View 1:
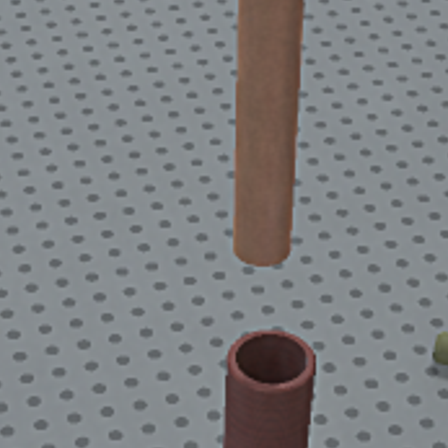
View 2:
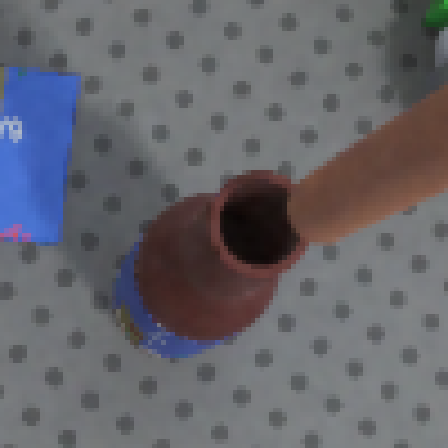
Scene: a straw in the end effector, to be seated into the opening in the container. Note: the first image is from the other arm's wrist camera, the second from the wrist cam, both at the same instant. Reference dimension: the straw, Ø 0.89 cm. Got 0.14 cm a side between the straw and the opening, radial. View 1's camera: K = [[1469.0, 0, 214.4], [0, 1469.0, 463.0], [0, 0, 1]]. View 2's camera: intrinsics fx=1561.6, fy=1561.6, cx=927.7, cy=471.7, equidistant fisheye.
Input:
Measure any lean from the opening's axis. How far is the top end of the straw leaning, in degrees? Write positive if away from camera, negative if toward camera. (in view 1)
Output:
+2°
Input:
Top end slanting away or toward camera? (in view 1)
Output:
away
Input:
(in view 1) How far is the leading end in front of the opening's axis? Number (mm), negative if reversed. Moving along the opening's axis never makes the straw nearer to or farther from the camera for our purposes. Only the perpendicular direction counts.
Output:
-3.2
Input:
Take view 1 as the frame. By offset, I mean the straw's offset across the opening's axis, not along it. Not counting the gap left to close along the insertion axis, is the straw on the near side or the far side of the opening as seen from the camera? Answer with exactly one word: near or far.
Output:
far
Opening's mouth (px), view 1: x=271, y=358
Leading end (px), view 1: x=262, y=248
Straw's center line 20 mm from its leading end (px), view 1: x=266, y=137
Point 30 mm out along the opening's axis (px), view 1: x=282, y=210
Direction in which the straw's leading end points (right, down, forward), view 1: [-0.01, 0.69, 0.72]
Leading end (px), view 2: x=322, y=208
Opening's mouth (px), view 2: x=261, y=223
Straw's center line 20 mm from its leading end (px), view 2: x=366, y=183
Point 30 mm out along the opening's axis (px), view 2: x=306, y=186
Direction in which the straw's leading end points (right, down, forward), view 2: [-0.59, -0.02, 0.81]
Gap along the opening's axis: 20.0 mm
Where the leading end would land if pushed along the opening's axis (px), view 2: x=290, y=231
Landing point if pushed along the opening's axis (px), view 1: x=256, y=343
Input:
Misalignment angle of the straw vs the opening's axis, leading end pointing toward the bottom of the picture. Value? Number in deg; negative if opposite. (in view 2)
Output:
-1
